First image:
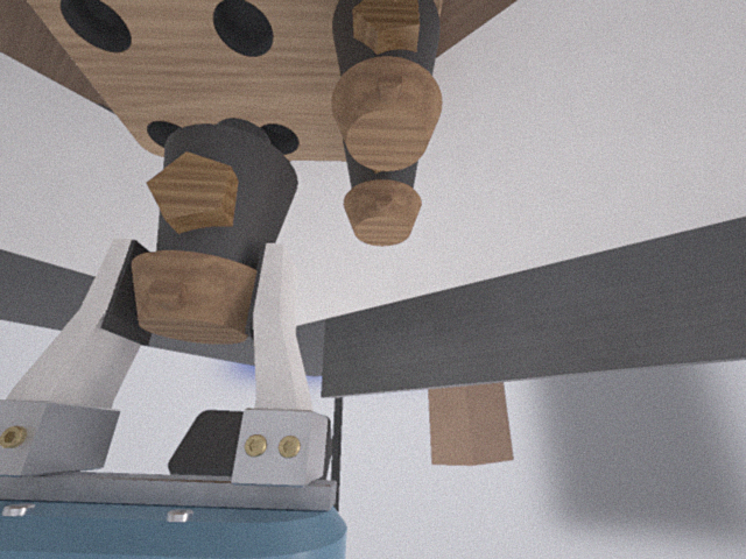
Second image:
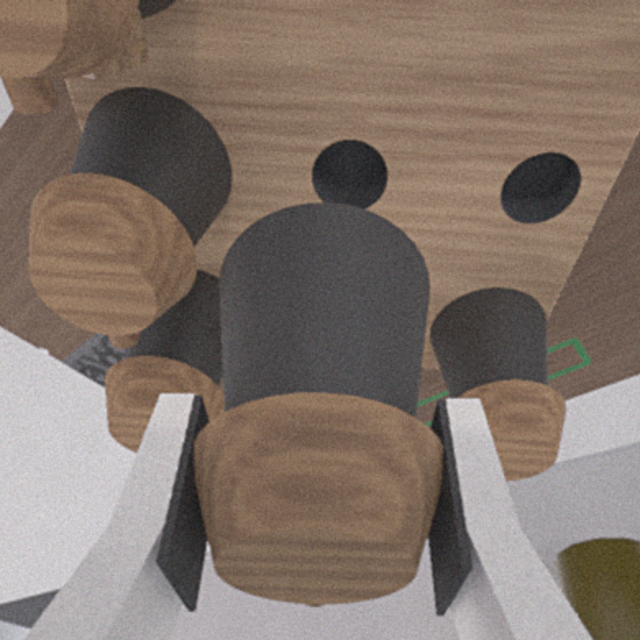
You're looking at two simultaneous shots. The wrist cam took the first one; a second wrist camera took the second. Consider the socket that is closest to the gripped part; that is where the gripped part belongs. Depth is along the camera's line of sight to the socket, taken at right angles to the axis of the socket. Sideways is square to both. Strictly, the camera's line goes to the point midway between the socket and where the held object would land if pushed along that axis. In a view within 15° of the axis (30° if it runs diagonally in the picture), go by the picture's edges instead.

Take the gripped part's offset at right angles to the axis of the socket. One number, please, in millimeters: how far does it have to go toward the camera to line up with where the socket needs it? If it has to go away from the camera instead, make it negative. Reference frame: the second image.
-8.9 mm
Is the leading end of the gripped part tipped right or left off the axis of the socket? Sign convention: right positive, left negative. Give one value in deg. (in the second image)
-2.2
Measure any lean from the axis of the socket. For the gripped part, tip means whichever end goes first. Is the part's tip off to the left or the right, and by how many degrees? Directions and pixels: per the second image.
The left, 2.2°
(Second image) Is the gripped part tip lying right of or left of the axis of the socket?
Left
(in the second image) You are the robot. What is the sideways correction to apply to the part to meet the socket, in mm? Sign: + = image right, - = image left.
+4.9 mm
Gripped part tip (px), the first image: (243, 138)
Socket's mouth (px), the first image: (243, 29)
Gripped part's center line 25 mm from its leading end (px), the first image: (230, 190)
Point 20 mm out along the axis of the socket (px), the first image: (236, 61)
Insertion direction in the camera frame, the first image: [-0.01, -0.92, 0.40]
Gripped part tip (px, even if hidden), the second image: (326, 252)
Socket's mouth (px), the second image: (349, 177)
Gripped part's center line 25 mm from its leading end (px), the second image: (323, 323)
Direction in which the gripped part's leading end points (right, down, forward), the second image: [0.01, -0.78, 0.63]
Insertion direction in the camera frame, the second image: [0.05, -0.78, 0.63]
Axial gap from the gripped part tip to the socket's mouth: 52.7 mm
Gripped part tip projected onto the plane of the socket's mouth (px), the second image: (336, 149)
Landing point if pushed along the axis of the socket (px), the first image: (260, 50)
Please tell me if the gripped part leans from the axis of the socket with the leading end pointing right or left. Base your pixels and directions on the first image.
Right
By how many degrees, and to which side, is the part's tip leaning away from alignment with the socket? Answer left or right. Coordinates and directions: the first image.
1.9 degrees, right
